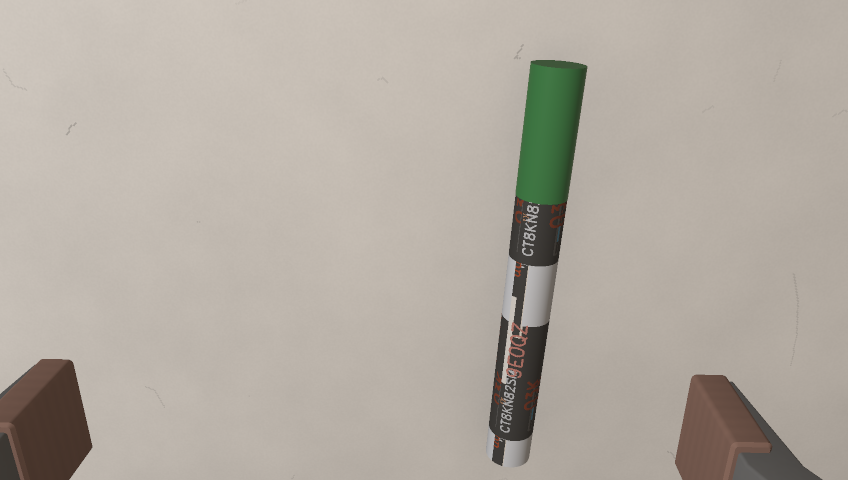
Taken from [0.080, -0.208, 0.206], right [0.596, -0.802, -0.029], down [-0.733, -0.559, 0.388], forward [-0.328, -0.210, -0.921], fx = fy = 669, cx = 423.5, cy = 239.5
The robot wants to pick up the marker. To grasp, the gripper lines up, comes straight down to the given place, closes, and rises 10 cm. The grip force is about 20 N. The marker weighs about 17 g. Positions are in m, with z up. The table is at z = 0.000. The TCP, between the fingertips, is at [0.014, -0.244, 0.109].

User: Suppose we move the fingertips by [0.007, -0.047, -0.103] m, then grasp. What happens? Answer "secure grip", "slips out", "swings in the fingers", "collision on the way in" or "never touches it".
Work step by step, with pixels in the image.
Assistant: Open fingertips: [376, 271] and [699, 278]
Their height above the table: 0.006 m
Way in: clear.
The fingers overlap it by 0.010 m from their tips.
Width at the pads: 0.016 m
Once gripped, the pads press on it head-on.
Weight: about 17 g
Center of mass: [530, 281], 0.001 m horizontally from the middle of where it's gripped
The pads can hold that.
Answer: secure grip

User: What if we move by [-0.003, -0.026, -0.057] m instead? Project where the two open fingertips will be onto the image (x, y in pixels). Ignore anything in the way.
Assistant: [274, 329] and [674, 338]
